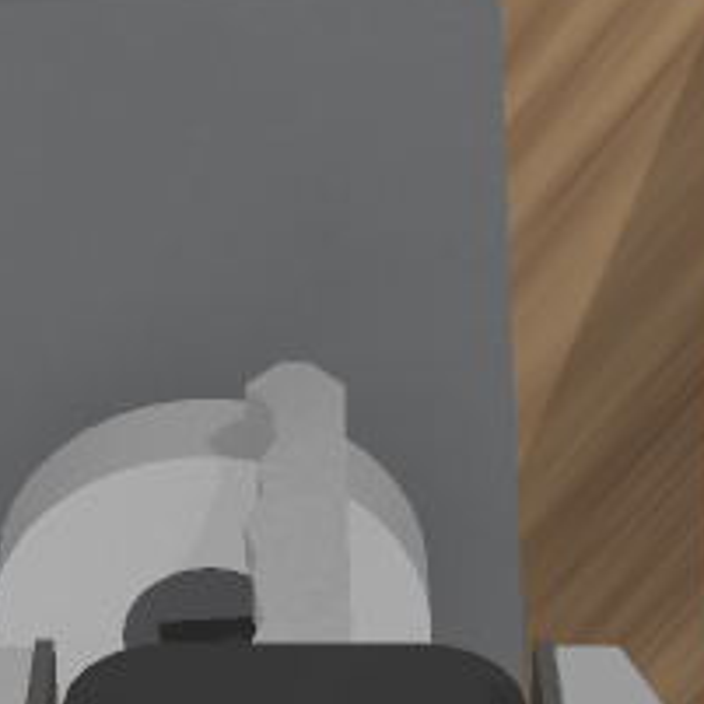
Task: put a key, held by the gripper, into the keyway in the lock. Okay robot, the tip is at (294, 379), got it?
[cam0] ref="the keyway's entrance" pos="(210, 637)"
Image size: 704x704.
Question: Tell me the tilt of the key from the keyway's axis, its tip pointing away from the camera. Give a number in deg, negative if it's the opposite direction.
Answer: 3
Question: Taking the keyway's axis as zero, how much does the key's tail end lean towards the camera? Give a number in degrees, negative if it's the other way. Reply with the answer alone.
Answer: 3
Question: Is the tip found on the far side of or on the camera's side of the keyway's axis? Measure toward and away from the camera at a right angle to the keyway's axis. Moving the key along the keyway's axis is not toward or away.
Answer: Camera's side
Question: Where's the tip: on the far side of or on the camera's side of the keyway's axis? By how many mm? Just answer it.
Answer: Camera's side, 23 mm
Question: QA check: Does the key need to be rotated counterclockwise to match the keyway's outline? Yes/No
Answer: Yes
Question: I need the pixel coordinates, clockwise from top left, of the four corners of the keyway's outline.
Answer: (156, 621), (259, 615), (263, 652), (161, 658)
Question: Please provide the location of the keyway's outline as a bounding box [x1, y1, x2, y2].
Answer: [156, 615, 263, 658]
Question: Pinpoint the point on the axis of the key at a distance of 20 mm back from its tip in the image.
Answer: (294, 547)
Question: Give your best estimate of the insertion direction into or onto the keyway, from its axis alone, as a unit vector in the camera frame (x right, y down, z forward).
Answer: [0.00, -0.56, 0.83]
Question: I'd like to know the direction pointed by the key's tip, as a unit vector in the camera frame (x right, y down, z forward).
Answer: [0.00, -0.51, 0.86]
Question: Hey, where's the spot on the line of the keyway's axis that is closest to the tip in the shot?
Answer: (210, 639)
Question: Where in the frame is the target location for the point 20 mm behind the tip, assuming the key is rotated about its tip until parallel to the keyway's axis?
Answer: (295, 560)
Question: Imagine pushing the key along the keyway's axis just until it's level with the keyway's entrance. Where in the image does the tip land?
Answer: (294, 377)
